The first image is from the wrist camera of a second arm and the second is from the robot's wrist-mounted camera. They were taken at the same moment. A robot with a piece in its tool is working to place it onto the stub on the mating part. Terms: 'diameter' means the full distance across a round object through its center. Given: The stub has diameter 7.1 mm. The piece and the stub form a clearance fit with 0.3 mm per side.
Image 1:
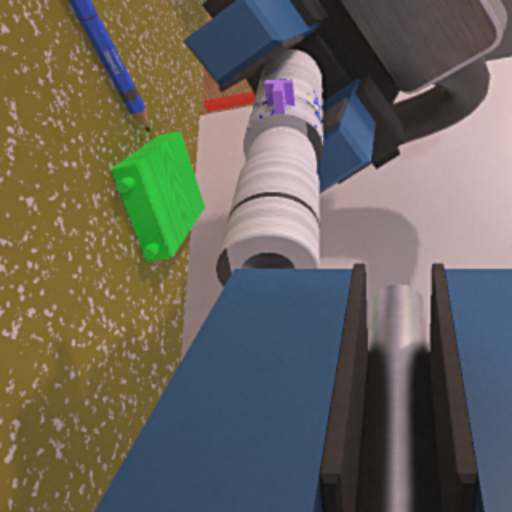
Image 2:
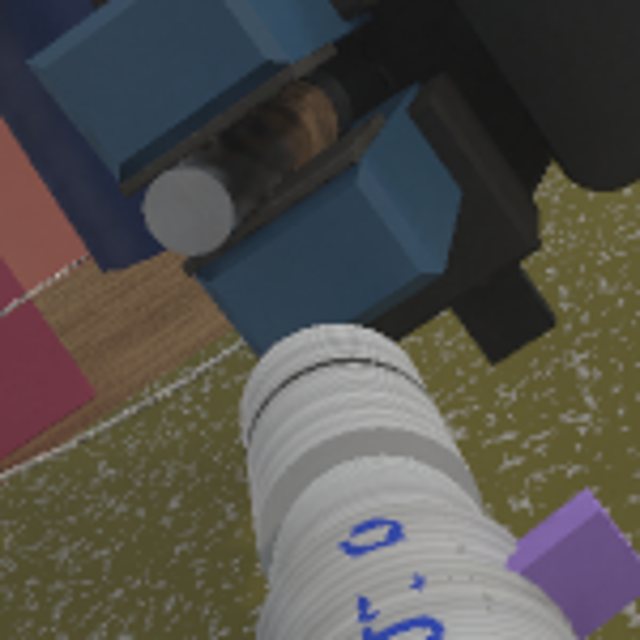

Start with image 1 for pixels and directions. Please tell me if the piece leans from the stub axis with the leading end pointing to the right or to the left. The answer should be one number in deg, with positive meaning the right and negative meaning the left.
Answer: +10.8
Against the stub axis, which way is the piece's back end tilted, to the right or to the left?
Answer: Left
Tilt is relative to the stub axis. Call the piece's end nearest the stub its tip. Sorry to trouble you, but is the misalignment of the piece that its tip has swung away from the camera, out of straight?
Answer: Yes
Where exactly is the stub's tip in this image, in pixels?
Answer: (398, 306)
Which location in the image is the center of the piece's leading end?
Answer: (268, 272)
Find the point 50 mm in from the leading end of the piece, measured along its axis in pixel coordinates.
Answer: (287, 114)
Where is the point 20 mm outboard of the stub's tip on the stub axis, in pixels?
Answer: (398, 231)
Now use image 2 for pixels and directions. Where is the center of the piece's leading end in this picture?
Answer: (333, 409)
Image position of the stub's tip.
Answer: (188, 212)
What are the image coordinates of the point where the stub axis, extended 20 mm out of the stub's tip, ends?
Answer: (109, 278)
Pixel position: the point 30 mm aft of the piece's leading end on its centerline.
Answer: (393, 597)
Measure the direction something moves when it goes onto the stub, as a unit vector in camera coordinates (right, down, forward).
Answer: [-0.02, -0.31, 0.95]
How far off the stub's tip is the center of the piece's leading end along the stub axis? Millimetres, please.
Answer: 5.7 mm
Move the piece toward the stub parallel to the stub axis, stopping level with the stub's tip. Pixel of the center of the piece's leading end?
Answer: (343, 384)
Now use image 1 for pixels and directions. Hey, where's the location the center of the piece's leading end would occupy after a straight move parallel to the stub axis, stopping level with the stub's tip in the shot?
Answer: (257, 297)
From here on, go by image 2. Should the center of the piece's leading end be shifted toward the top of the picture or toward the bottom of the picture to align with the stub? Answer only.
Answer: Up
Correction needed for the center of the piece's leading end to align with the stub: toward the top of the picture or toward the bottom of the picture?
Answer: Up
